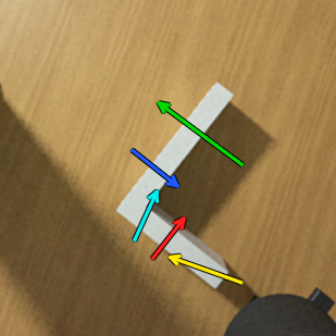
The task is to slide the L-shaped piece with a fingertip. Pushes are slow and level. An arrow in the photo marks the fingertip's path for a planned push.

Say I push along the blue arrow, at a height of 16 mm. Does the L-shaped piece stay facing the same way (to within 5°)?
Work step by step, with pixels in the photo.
The push goes from [132, 150] to [177, 185].
In the photo, it goes mostly right.
The center of mass is at [176, 186].
The push's line passes through the center of mass.
Pushing right, through the center of mass, slides it with almost no turn.
Answer: Yes.
